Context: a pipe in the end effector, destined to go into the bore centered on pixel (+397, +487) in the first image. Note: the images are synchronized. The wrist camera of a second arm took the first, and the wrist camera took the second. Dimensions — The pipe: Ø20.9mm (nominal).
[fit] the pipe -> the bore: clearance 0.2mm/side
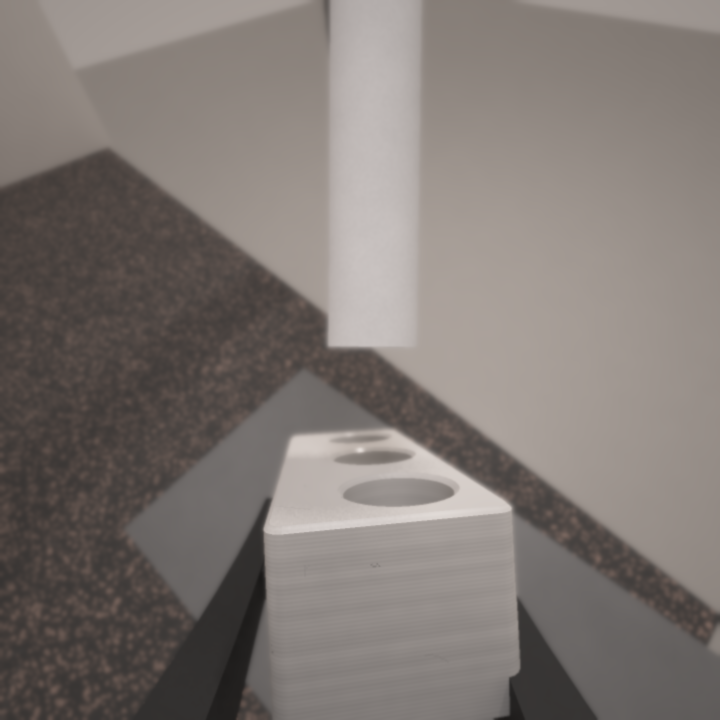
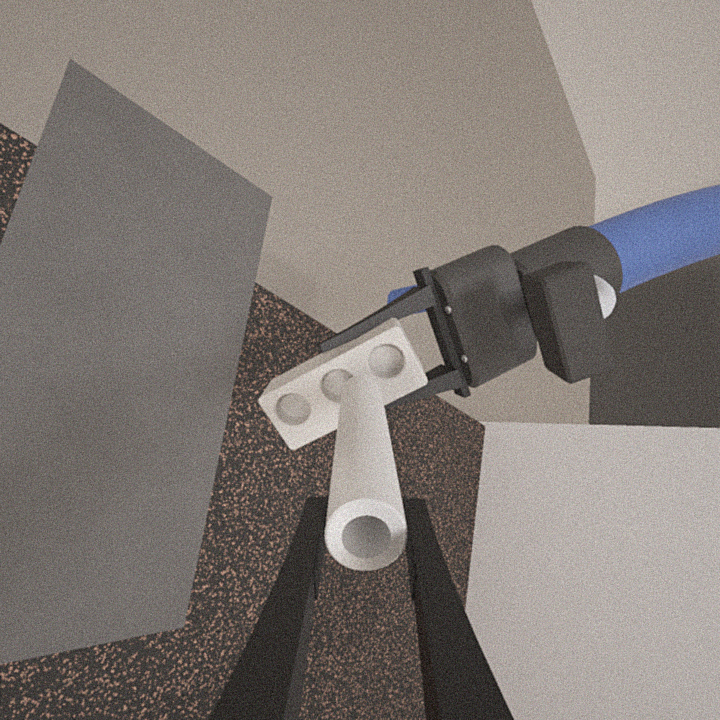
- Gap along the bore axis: 28.1 mm
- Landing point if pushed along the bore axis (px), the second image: (362, 376)
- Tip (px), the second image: (361, 394)
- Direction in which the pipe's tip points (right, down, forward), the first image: [-0.01, 1.00, 0.04]
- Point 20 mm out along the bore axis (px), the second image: (387, 373)
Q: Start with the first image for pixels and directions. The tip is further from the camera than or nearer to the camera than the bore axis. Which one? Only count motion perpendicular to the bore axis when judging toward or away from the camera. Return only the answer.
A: Further
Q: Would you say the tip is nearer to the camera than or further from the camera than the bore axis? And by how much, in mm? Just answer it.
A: Further, 16.1 mm
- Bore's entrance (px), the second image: (386, 362)
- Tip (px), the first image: (372, 347)
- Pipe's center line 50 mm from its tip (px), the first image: (374, 128)
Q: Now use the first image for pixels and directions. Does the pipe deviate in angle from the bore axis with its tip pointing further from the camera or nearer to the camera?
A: Further
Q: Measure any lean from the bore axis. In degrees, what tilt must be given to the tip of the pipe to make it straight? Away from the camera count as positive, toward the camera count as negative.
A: -3°
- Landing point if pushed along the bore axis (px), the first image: (378, 468)
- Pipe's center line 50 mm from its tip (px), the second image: (362, 432)
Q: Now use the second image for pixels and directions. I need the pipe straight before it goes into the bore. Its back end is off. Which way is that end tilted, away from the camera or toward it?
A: Toward the camera.
